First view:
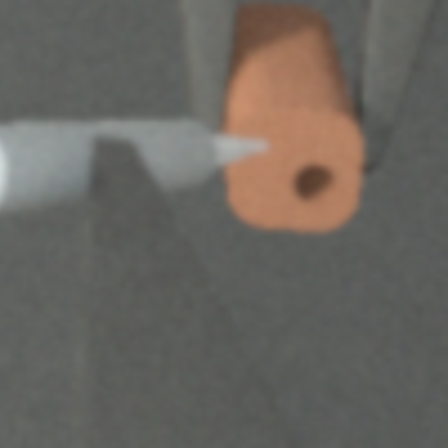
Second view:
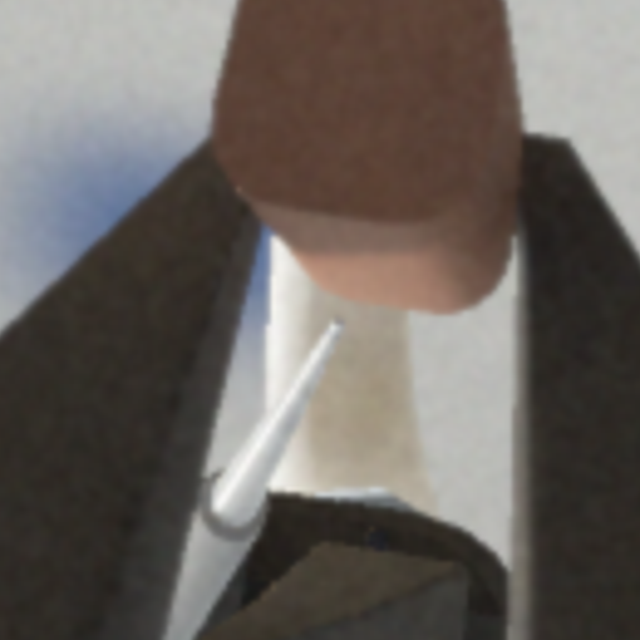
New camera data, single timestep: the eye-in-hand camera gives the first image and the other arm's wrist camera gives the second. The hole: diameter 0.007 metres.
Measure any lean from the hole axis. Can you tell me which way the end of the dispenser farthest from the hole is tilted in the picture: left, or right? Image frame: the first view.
Left
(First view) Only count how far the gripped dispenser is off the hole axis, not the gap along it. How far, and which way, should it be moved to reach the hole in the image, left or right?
6 mm right
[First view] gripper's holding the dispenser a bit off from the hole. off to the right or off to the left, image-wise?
to the left
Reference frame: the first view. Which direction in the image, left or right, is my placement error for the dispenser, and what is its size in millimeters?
Left, 6 mm
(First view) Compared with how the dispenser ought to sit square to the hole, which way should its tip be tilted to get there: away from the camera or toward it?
Toward it
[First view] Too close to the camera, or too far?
Too close.
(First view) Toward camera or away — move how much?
15 mm away from the camera.
